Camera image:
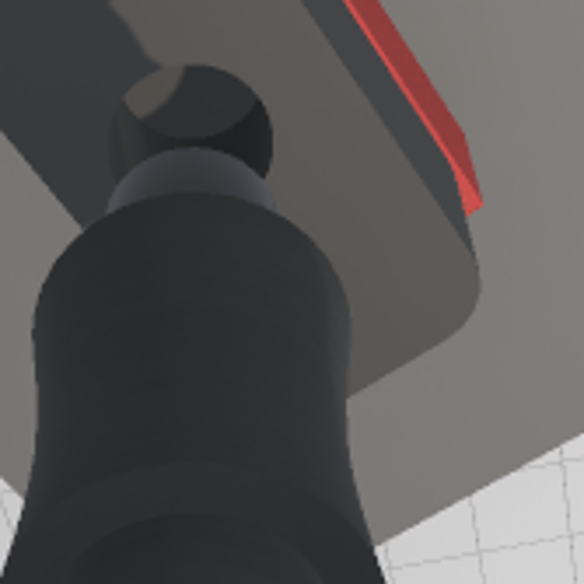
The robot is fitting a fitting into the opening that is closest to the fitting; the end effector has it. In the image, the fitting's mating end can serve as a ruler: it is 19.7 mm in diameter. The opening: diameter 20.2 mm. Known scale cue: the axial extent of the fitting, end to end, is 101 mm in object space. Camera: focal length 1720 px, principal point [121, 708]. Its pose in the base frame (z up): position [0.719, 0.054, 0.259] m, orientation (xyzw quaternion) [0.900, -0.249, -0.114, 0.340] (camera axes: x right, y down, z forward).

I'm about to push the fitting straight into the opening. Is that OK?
Yes. It's lined up and straight, so guide it straight in.
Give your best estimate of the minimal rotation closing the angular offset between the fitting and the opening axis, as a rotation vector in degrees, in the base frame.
[0, 0, 0]
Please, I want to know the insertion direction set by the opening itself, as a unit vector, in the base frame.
[0.00, 0.00, -1.00]
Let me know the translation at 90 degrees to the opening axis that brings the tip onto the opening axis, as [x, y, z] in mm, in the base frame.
[-0.2, 0.1, 0.0]
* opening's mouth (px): [190, 146]
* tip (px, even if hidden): [191, 228]
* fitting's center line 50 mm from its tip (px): [191, 482]
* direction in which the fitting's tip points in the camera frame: [0.03, -0.67, 0.74]
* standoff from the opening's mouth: 21 mm
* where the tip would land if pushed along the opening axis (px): [192, 146]
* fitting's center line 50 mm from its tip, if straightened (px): [188, 483]
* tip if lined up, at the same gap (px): [189, 228]
